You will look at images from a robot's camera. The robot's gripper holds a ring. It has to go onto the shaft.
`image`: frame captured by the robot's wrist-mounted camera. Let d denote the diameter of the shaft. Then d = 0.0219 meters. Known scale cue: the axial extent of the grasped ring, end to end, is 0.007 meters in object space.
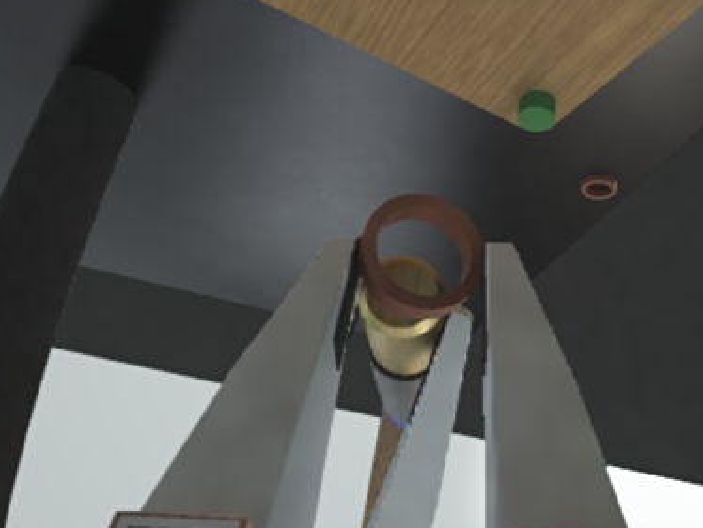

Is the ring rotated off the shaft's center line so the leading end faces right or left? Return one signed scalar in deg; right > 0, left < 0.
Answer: -15

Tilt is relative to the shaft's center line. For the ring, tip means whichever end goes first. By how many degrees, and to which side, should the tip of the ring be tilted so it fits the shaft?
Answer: 15° to the right

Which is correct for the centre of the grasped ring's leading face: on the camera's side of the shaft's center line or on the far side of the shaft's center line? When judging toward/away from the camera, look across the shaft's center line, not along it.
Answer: far side

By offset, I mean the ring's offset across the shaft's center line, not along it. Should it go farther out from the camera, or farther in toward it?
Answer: Farther in toward the camera, 4 mm.

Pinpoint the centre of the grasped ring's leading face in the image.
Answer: (417, 261)

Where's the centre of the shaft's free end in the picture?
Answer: (401, 293)

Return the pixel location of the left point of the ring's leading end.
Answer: (356, 258)

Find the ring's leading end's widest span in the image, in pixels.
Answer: 122 px

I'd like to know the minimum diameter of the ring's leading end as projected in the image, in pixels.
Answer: 108 px

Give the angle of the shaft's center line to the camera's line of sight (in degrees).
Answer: 19 degrees

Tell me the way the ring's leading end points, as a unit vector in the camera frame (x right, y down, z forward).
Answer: [-0.26, 0.39, 0.88]

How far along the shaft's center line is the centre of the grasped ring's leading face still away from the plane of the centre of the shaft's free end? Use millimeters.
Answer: 11 mm

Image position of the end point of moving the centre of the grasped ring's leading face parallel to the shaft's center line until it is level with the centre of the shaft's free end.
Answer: (417, 277)

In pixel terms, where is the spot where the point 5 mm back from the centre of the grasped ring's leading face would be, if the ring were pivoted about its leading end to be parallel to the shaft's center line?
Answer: (417, 253)

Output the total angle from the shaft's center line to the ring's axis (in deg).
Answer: 15 degrees
